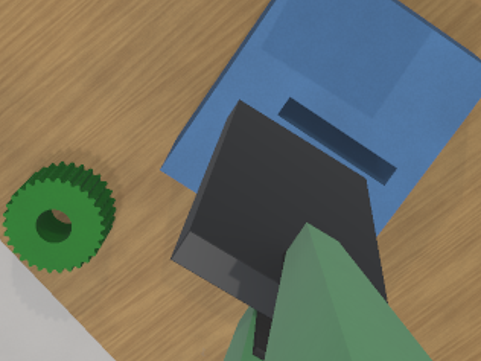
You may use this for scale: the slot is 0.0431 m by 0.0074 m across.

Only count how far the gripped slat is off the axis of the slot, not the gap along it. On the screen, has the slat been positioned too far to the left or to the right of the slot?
It has been positioned too far to the left.
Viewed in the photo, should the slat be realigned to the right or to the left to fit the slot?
Right
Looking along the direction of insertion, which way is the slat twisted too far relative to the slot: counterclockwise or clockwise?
counterclockwise
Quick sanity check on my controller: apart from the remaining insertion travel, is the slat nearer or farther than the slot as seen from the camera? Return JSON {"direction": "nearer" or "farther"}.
{"direction": "nearer"}
